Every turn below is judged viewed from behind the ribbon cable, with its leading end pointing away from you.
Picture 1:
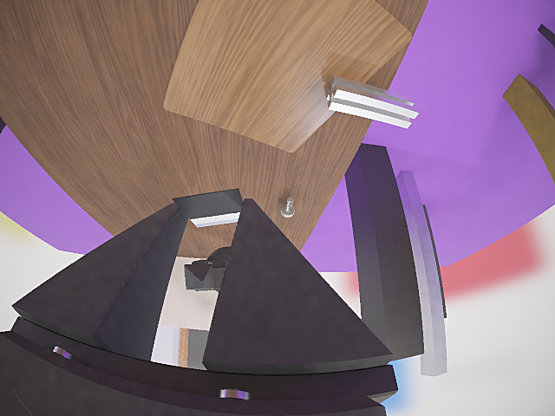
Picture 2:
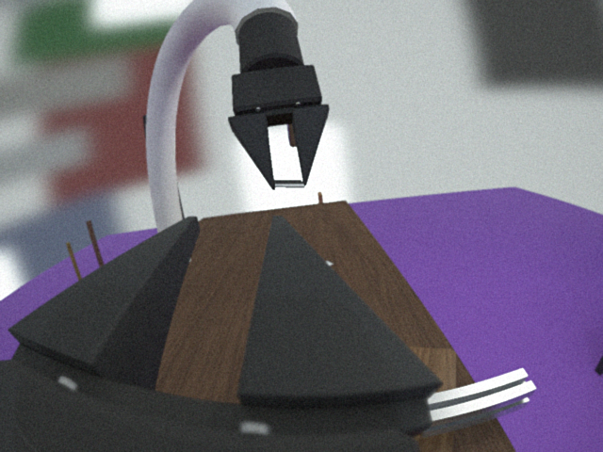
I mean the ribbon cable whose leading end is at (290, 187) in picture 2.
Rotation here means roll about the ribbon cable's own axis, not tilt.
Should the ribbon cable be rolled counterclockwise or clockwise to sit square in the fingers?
Clockwise
